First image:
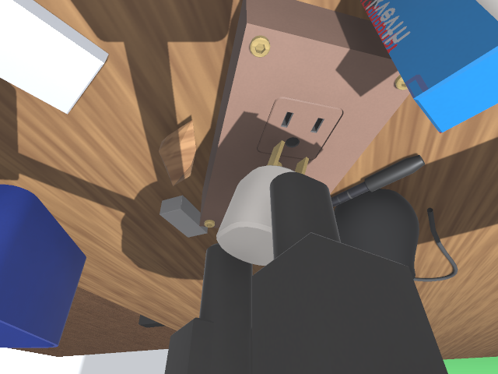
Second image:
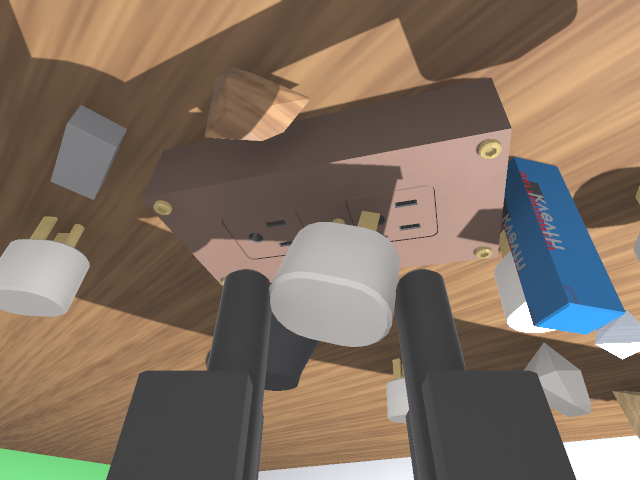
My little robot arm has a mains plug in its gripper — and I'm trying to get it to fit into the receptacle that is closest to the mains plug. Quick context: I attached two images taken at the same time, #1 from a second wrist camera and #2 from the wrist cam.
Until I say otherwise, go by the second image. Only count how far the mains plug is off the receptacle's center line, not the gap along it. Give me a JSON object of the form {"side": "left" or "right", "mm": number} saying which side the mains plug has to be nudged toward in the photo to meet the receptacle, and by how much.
{"side": "right", "mm": 13.8}
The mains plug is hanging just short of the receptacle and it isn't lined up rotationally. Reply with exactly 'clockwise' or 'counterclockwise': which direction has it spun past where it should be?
clockwise
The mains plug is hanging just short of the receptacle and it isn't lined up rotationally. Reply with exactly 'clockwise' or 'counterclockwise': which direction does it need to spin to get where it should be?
counterclockwise
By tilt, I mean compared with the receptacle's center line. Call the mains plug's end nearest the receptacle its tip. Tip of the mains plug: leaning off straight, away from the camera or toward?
Away
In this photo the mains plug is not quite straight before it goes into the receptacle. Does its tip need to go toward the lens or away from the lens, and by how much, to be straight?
Toward the lens, 17°
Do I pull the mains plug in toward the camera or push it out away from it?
Pull it in toward the camera, 1.3 mm.
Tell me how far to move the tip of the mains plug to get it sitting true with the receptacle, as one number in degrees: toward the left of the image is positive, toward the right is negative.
9°
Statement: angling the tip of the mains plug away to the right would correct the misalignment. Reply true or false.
false
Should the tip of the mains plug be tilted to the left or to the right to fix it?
The tip should be tilted to the left.
